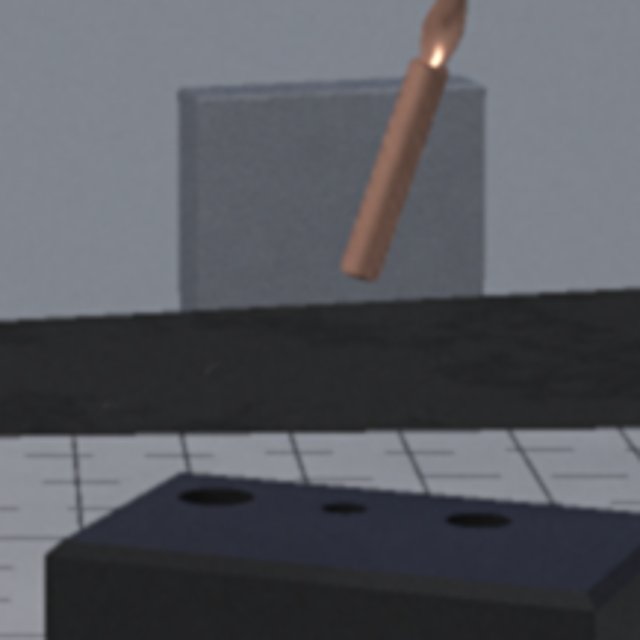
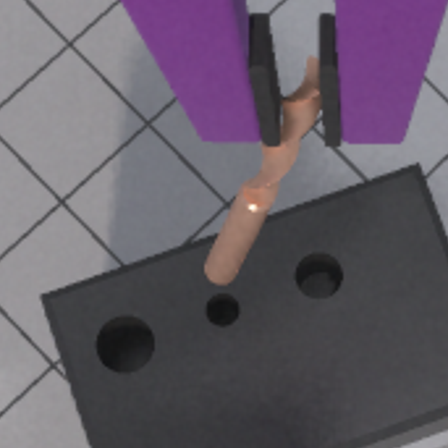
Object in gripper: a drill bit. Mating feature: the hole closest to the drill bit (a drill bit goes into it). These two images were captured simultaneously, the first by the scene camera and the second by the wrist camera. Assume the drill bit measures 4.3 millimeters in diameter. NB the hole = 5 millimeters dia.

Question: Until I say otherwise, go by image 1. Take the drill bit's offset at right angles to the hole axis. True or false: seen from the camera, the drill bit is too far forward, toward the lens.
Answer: True
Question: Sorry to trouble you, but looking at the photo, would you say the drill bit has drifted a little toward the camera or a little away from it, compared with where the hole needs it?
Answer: toward
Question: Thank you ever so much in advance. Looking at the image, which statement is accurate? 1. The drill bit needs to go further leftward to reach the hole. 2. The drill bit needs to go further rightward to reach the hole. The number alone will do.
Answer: 1
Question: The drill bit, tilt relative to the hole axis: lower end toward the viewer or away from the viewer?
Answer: away
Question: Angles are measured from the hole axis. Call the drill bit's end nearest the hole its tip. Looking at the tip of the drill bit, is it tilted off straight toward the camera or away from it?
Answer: Away
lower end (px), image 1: (358, 275)
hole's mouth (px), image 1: (344, 508)
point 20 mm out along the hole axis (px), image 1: (344, 326)
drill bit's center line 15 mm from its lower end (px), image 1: (403, 143)
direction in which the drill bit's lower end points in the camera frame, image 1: [-0.27, 0.93, 0.26]
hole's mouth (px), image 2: (222, 309)
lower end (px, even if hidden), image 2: (220, 270)
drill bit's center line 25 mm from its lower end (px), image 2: (259, 189)
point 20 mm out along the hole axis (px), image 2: (210, 280)
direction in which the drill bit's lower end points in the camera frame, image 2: [-0.27, 0.35, 0.90]
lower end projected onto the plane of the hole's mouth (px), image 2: (234, 309)
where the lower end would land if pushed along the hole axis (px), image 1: (358, 511)
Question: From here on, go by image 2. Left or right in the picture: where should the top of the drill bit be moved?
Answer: Left
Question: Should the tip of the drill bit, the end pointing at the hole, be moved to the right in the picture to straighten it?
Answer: Yes
